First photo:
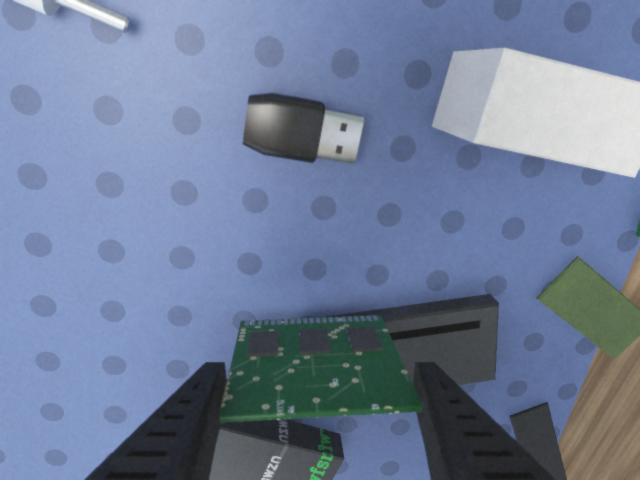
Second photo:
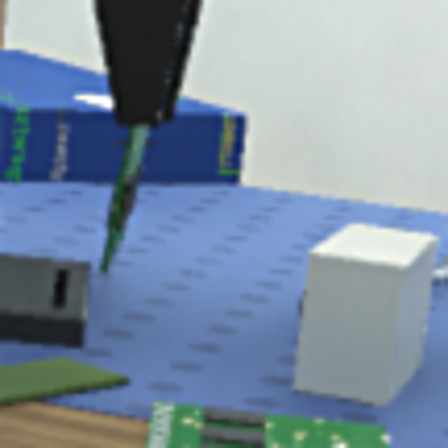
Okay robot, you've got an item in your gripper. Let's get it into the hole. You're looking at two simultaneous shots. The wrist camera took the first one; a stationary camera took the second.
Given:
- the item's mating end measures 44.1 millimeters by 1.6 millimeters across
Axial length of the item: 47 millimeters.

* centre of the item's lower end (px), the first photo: [311, 319]
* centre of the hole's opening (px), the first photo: [413, 333]
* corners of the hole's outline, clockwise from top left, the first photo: [345, 339], [480, 320], [480, 328], [346, 347]
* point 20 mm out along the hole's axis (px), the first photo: [432, 371]
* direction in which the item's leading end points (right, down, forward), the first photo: [-0.07, -0.26, 0.96]
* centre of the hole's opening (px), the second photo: [60, 288]
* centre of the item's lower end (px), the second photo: [111, 258]
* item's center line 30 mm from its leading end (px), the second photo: [135, 143]
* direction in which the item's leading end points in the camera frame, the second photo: [-0.21, 0.96, 0.16]
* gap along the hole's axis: 2.1 mm
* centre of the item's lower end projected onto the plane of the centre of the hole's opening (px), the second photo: [111, 266]
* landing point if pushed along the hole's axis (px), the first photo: [311, 316]
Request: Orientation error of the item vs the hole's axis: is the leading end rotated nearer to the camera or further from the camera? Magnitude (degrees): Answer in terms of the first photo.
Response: further, 6°
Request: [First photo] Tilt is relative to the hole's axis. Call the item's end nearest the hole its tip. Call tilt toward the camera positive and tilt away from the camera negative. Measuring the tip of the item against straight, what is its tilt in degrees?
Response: -6°
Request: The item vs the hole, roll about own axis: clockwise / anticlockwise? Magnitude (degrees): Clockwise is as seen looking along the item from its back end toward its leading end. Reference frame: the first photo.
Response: clockwise, 6°
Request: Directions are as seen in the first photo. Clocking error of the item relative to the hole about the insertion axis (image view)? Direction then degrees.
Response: CW 6 deg
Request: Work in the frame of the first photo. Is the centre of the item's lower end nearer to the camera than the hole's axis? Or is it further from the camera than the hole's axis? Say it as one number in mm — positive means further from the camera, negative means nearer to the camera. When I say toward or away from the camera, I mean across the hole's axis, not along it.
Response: -18.5
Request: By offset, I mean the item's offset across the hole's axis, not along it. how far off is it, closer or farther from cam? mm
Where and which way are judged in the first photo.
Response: closer, 18.5 mm
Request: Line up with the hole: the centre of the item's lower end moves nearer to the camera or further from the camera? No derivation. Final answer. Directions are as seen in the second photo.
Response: nearer
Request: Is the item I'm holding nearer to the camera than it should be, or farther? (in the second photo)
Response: It's farther than it should be.
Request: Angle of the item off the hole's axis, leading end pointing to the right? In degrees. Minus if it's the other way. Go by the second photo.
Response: -6
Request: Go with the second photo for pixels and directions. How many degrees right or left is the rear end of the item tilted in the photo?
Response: 6° right.
